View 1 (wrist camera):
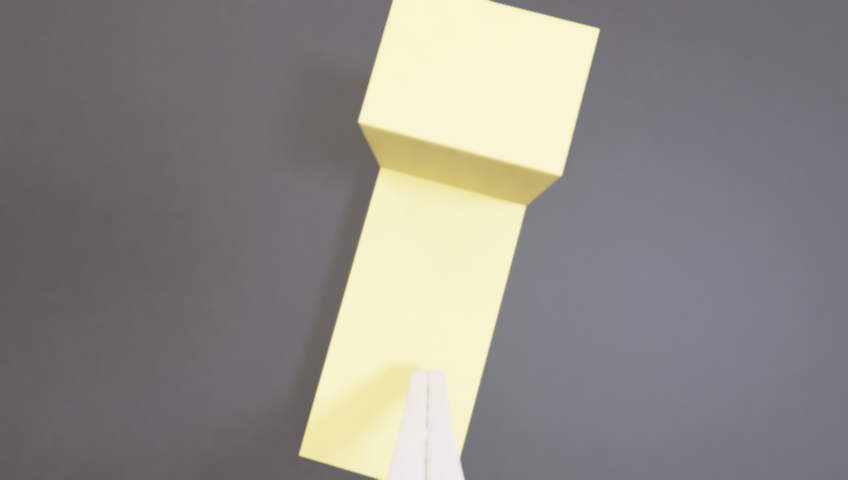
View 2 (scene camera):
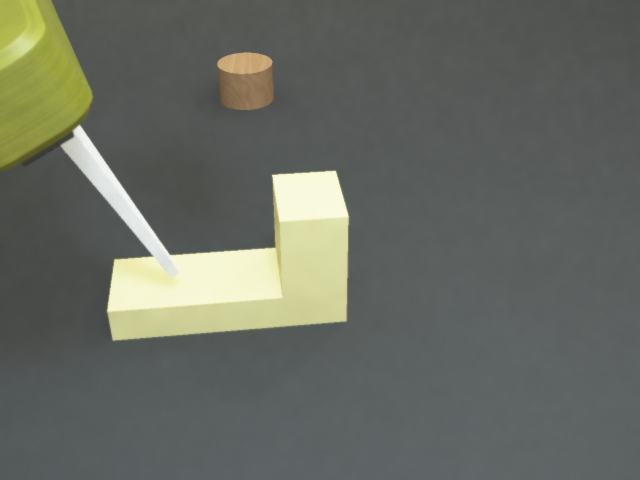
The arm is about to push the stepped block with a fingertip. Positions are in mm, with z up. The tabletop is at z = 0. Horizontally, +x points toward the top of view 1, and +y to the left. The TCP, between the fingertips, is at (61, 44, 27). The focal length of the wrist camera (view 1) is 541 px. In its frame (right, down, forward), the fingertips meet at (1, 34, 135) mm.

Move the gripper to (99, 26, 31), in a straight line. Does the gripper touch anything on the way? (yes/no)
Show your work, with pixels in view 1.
Path of the gripper's tip: (428, 376) to (500, 225)
Height above the table: 27 mm to 31 mm
Nothing is in the way.
Answer: no

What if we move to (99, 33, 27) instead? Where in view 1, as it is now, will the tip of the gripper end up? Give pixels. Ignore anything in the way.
(469, 223)

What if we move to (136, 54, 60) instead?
(371, 24)
